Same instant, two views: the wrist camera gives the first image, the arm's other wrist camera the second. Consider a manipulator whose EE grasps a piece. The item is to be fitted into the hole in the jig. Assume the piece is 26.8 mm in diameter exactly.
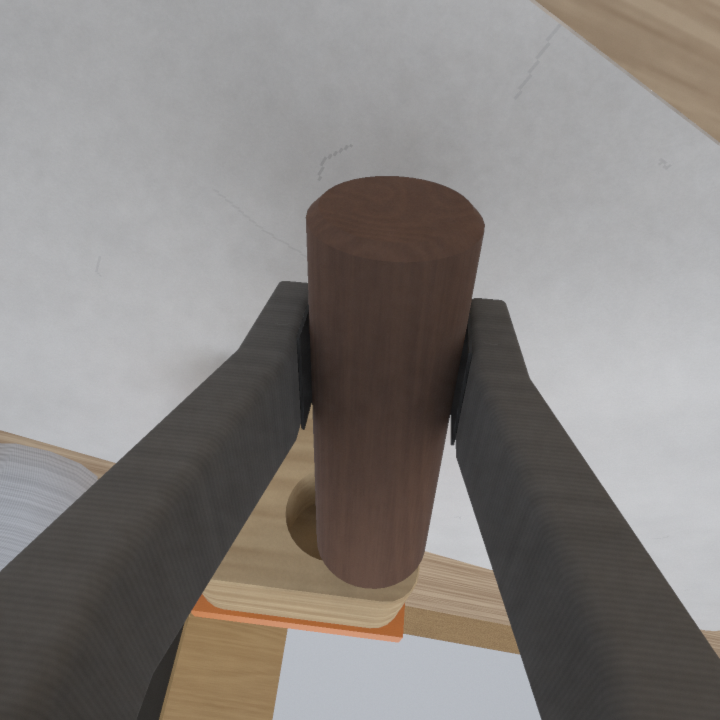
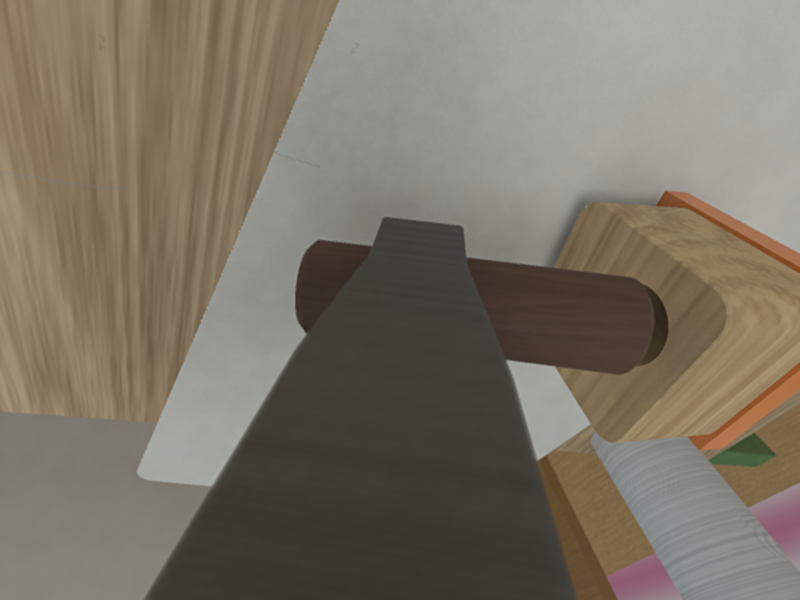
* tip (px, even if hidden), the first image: (371,541)
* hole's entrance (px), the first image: (334,512)
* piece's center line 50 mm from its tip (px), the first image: (382,394)
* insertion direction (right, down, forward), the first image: [-0.08, 0.56, 0.83]
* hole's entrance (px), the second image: (628,323)
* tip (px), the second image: (626,326)
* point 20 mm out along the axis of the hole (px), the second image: (575,324)
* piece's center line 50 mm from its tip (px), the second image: (443,303)
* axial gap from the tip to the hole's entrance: 16 mm
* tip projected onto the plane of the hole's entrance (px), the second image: (675,325)
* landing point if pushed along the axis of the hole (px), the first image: (365,559)
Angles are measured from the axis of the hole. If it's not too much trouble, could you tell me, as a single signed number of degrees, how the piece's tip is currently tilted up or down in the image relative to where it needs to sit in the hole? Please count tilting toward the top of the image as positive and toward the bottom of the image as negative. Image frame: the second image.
-7.9°
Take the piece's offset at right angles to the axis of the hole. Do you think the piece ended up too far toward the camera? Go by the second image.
Yes
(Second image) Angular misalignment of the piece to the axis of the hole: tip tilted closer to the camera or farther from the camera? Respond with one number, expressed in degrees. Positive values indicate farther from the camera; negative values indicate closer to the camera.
-14.4
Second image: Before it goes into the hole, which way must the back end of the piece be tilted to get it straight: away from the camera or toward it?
The back end must be tilted 14.4° toward the camera.
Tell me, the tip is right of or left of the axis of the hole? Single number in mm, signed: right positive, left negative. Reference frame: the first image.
11
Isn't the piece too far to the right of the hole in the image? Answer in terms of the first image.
Yes
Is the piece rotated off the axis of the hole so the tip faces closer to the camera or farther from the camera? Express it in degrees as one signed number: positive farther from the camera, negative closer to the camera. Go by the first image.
-15.6
